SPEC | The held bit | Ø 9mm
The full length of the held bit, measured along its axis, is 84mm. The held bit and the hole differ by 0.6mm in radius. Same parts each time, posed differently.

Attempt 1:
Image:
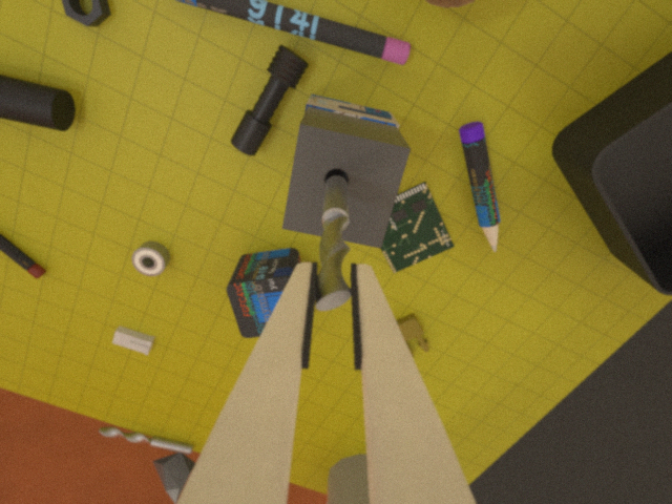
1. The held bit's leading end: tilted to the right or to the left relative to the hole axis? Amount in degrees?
0 deg

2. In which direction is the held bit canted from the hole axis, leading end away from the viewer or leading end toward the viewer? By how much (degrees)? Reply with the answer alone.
0 deg

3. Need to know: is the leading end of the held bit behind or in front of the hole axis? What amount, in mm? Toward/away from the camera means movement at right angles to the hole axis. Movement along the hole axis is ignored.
0.2 mm in front

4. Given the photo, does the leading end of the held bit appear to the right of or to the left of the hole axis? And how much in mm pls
0.0 mm
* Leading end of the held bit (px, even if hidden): (336, 185)
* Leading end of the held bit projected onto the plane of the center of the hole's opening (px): (336, 180)
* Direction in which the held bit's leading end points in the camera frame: [0.01, -0.46, 0.89]

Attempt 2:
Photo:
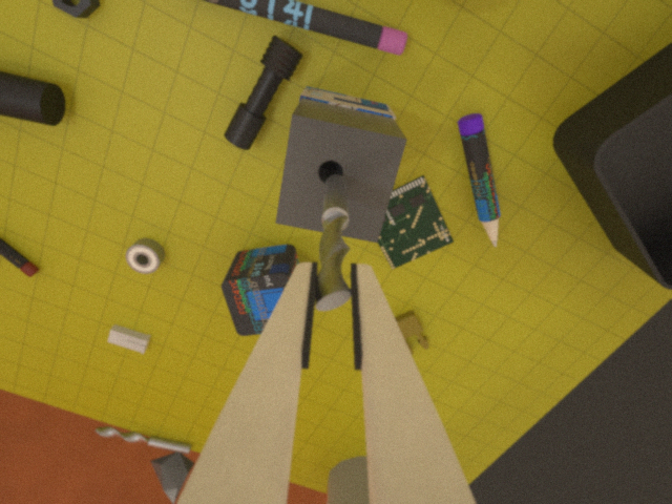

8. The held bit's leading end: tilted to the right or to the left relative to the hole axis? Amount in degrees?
0 deg

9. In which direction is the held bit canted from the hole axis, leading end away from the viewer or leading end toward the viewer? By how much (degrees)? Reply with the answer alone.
0 deg

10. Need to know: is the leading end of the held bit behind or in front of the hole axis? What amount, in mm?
3.6 mm behind

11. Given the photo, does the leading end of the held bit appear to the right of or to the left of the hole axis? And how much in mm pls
2.5 mm right
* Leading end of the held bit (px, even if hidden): (336, 184)
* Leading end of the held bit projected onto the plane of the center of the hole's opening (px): (336, 182)
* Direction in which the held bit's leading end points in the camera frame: [0.01, -0.46, 0.89]

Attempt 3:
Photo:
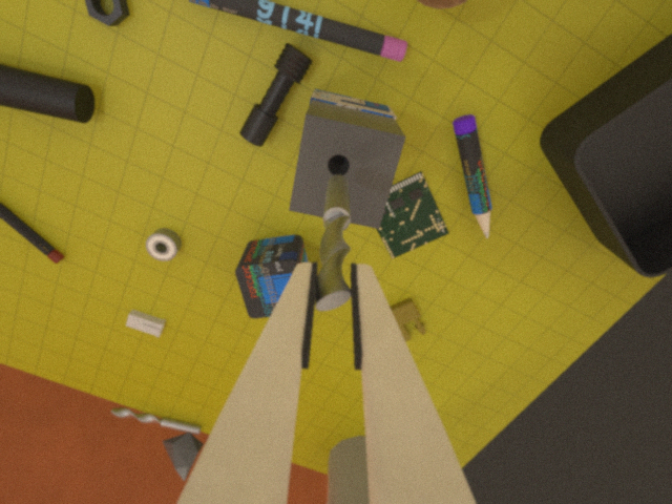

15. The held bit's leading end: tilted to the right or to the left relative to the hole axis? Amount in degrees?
0 deg

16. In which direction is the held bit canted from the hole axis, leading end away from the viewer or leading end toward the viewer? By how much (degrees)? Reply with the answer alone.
0 deg

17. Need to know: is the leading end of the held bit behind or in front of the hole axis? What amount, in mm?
0.0 mm

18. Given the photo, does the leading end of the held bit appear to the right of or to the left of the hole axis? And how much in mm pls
0.0 mm
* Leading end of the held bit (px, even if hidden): (338, 184)
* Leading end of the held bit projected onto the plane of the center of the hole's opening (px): (338, 166)
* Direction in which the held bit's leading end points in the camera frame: [0.02, -0.46, 0.89]

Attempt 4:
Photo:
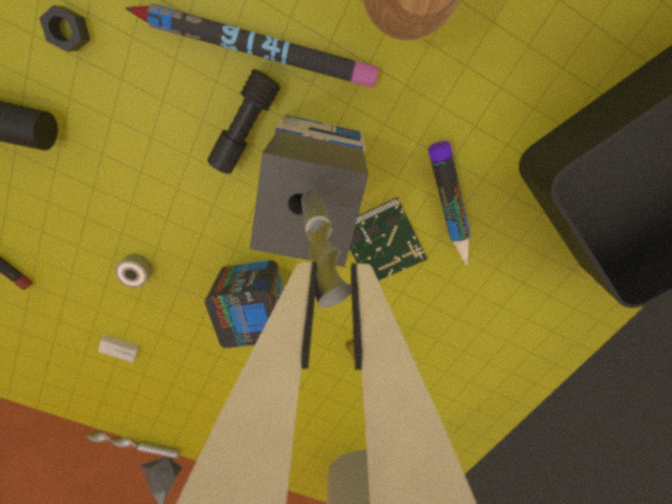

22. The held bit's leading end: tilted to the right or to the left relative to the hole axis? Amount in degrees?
6 deg left

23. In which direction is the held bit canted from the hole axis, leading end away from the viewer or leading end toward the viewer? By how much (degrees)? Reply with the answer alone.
7 deg away

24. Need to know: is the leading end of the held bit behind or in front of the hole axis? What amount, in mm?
7.9 mm in front

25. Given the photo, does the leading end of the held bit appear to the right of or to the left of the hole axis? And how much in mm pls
4.9 mm right
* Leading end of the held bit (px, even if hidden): (312, 199)
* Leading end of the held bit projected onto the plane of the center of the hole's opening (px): (313, 190)
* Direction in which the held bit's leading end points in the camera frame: [-0.12, -0.38, 0.92]

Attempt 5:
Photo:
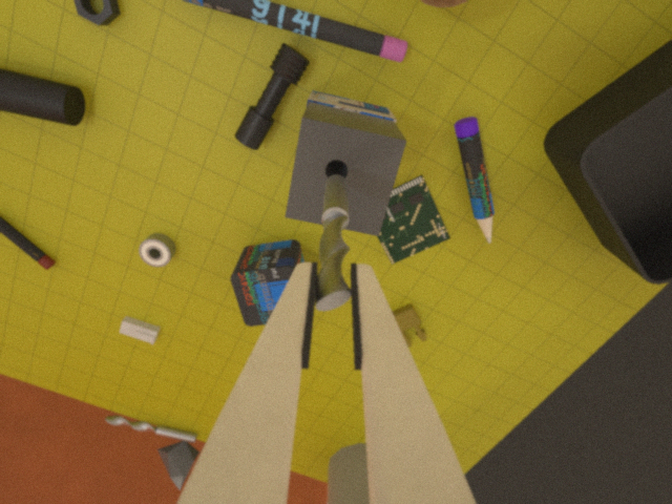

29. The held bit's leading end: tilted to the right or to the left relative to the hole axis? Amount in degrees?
0 deg

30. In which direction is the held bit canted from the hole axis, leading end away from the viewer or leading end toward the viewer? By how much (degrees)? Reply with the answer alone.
0 deg

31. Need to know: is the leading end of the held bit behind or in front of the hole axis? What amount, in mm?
0.0 mm

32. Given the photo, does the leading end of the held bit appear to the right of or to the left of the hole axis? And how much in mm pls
0.0 mm
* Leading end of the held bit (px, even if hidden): (336, 184)
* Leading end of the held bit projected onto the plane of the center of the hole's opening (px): (336, 171)
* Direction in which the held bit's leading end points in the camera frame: [0.01, -0.46, 0.89]

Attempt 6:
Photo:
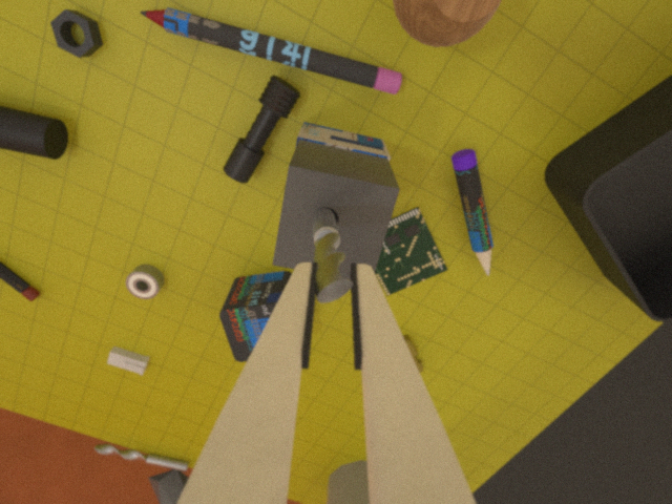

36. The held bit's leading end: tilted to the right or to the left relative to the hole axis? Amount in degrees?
3 deg left

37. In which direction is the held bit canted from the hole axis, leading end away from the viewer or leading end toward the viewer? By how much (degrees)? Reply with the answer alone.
12 deg away

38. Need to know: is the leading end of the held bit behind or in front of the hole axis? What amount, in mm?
1.2 mm in front

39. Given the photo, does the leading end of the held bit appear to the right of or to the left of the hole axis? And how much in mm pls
1.0 mm left
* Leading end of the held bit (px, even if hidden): (323, 218)
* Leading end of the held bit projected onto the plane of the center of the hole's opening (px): (324, 216)
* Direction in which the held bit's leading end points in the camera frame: [-0.06, -0.28, 0.96]

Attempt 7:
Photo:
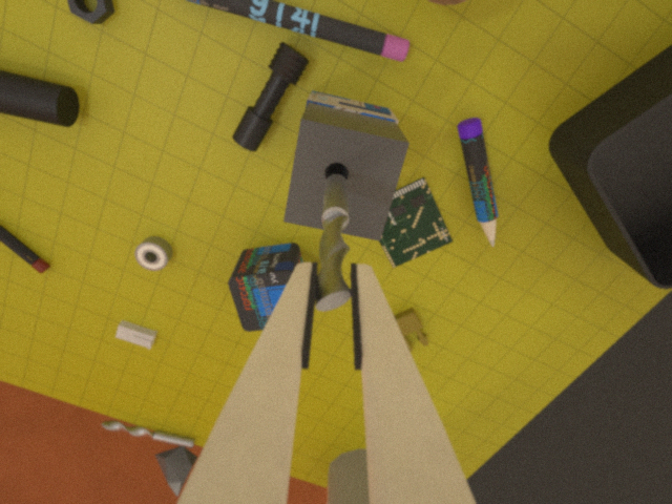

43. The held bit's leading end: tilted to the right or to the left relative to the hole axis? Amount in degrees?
0 deg

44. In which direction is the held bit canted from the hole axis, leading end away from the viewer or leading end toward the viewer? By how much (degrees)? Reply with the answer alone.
0 deg

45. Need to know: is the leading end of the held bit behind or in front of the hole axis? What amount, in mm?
0.3 mm behind

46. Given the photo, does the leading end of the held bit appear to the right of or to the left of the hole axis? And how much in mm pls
0.1 mm left
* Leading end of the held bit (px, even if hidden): (336, 184)
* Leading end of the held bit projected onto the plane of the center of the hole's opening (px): (336, 175)
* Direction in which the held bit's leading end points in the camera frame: [0.01, -0.47, 0.88]

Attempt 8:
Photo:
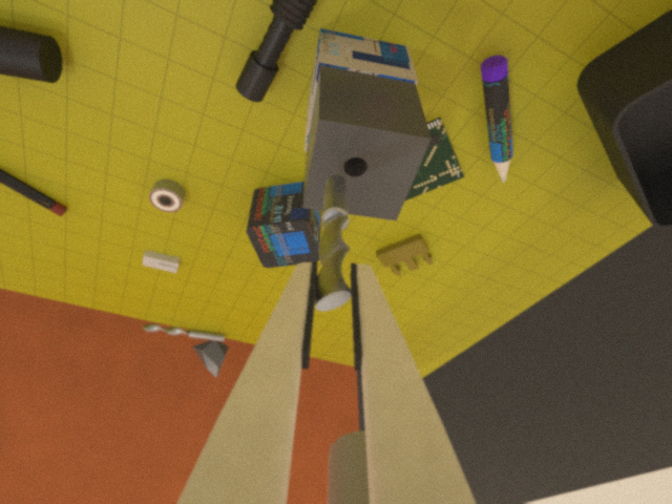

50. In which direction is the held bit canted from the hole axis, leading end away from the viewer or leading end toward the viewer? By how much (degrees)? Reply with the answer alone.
21 deg away

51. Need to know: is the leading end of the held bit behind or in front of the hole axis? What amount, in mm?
1.1 mm in front

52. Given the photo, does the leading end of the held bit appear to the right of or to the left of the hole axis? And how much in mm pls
8.4 mm left
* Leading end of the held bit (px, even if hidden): (336, 184)
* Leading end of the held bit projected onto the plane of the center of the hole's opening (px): (335, 167)
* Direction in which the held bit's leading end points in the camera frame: [0.01, -0.46, 0.89]
